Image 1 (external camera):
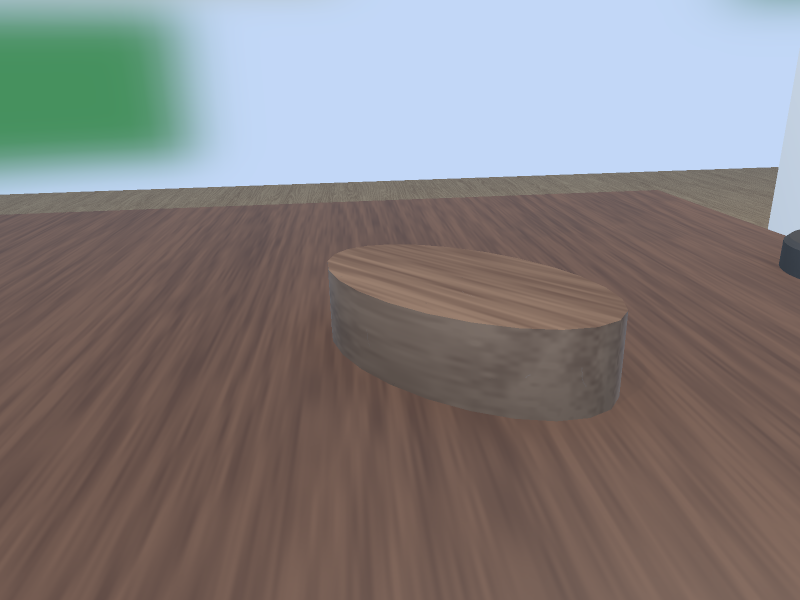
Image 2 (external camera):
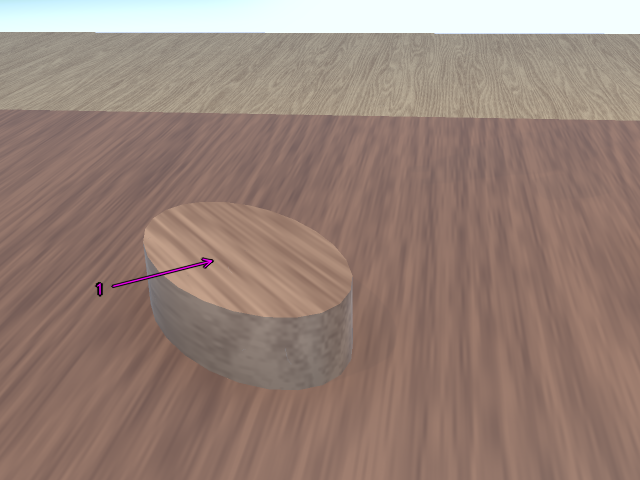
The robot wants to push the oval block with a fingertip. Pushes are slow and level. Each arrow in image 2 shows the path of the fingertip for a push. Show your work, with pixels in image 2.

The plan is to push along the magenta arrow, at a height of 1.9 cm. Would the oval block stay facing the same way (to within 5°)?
Center of mass: (243, 283)
Path: (113, 286) to (211, 261)
Looking along the push, its line passes 3.3 cm left of the center of mass.
Pushing on the left turns it clockwise.
Answer: No
